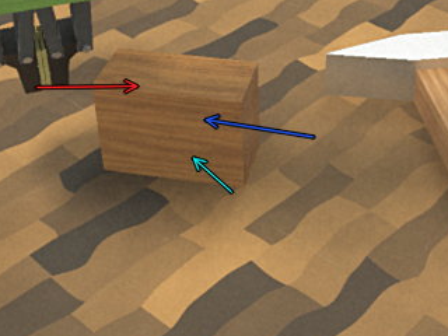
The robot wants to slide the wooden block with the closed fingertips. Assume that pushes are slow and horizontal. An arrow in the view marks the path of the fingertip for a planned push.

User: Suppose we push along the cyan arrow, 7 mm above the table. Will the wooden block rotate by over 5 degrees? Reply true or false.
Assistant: true
